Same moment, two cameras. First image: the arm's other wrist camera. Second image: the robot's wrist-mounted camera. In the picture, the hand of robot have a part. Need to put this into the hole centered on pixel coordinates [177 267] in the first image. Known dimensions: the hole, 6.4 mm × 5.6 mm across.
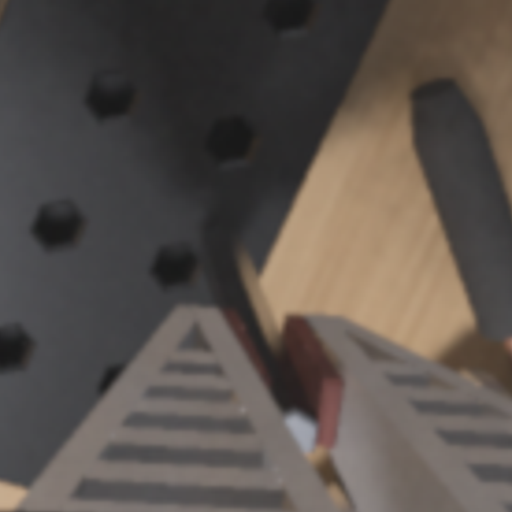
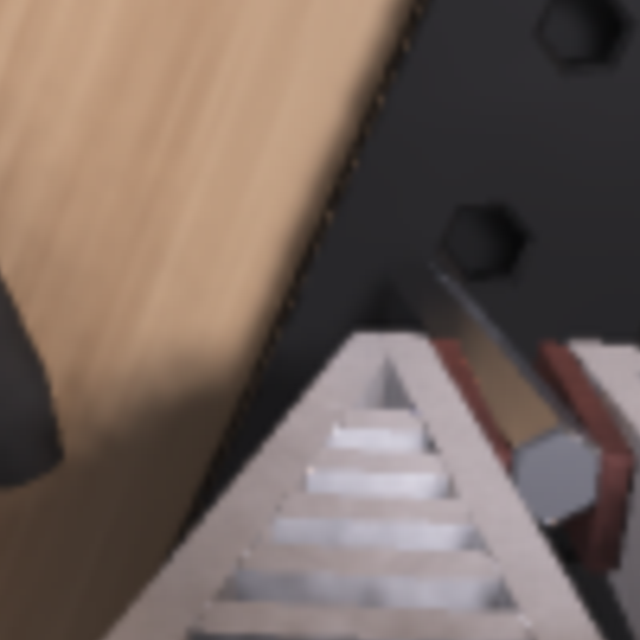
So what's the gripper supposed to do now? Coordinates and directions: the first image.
Tilt the part's back end 7 degrees to the right and 4 degrees toward the top of the picture, pivoting on its leading end. Twist it 18 degrees clockwise, as seen from its back end. Shift the part 5.0 mm to the left and 3.7 mm toward the bottom of the picture. Then push it straight in.
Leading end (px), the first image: (218, 244)
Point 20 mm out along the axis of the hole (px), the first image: (218, 324)
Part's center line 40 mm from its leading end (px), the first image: (276, 398)
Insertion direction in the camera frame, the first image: [-0.12, -0.31, 0.94]
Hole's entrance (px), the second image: (486, 247)
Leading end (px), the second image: (420, 299)
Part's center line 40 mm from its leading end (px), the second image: (529, 441)
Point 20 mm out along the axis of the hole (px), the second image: (505, 323)
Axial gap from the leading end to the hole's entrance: 1.9 mm
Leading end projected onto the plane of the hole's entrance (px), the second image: (420, 292)
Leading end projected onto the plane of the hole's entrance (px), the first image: (214, 239)
